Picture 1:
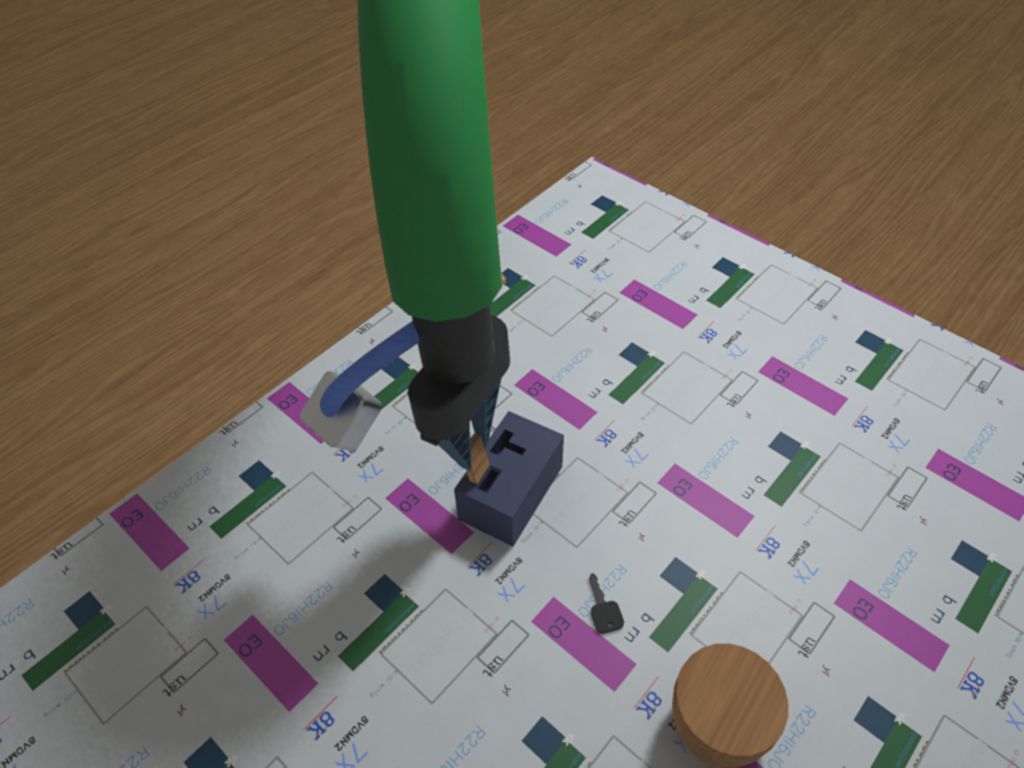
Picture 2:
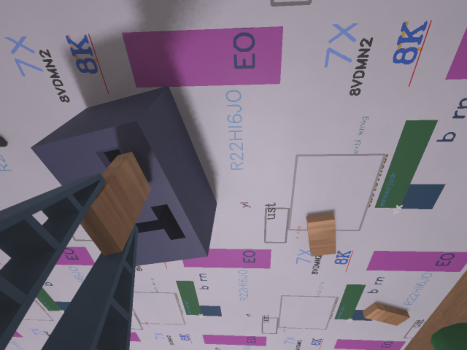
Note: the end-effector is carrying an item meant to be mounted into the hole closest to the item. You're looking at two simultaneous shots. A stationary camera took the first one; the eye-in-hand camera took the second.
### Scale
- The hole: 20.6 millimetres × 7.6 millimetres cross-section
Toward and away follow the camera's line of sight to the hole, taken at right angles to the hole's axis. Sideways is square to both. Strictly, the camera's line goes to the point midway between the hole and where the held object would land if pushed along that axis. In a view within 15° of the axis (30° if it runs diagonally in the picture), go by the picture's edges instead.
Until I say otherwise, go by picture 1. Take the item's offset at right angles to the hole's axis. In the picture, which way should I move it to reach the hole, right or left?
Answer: right

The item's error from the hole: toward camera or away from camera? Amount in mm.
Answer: Away from camera, 5.1 mm.

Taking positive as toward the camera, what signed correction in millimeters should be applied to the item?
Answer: +5.1 mm

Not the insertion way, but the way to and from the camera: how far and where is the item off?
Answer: 5.1 mm too far from the camera

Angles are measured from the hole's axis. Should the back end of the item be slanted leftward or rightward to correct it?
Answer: It should be slanted rightward.
